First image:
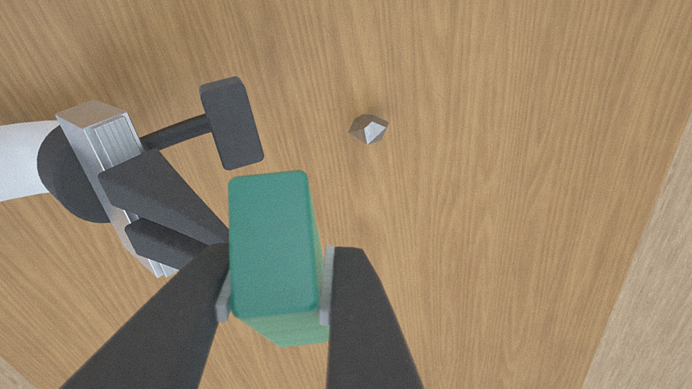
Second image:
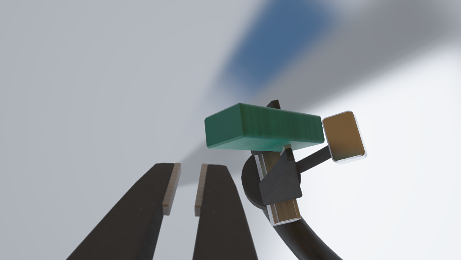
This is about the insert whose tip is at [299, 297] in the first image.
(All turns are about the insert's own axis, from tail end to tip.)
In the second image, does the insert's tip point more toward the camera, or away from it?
toward

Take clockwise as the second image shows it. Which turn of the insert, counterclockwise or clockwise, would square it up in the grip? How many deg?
8° counterclockwise

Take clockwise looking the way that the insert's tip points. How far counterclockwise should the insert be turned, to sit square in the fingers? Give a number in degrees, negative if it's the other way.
-8
